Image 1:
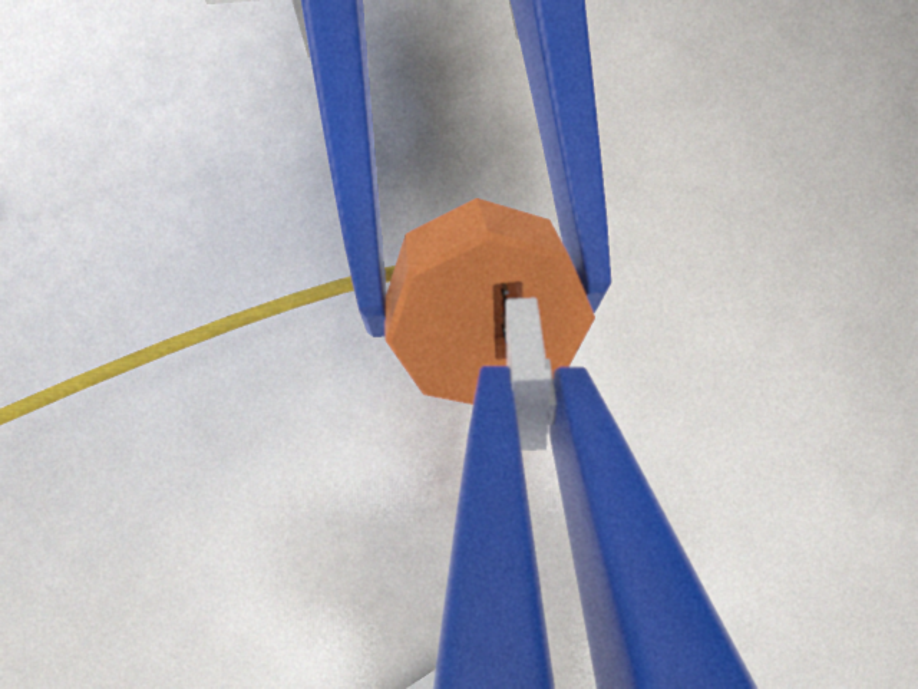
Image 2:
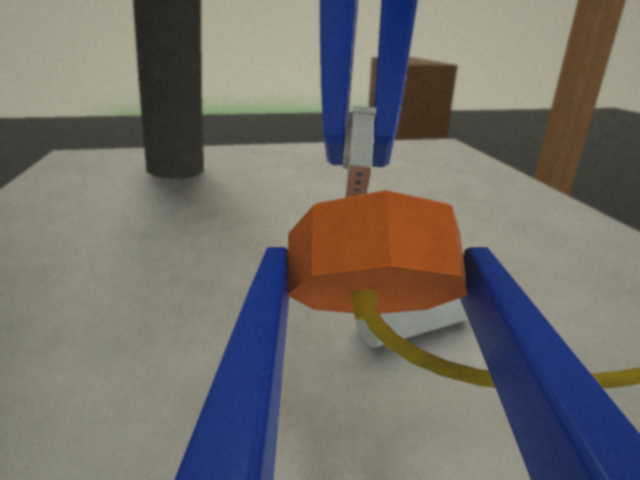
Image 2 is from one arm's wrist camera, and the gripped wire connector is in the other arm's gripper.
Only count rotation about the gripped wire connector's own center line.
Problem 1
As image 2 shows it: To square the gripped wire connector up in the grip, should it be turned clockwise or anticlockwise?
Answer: Anticlockwise
